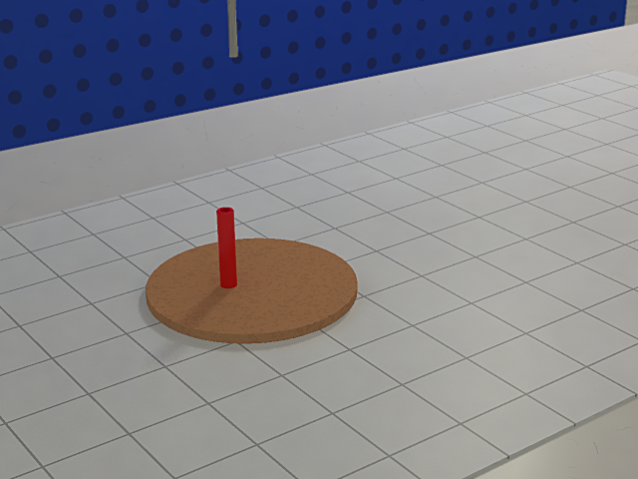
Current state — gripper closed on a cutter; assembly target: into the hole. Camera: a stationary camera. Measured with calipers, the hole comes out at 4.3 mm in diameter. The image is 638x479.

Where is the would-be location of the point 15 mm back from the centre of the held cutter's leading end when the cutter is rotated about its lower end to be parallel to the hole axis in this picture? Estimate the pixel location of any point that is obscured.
(232, 19)

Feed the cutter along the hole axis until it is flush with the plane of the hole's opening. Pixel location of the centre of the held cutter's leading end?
(240, 215)

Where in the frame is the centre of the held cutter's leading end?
(233, 56)

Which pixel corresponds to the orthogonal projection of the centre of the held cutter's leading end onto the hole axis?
(217, 52)

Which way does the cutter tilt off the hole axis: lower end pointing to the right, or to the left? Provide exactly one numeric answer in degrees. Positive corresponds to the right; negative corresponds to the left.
0

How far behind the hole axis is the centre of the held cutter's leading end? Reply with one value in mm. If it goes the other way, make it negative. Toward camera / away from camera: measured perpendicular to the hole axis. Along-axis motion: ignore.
-6

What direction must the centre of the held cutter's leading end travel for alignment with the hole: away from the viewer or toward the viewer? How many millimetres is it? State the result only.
6 mm away
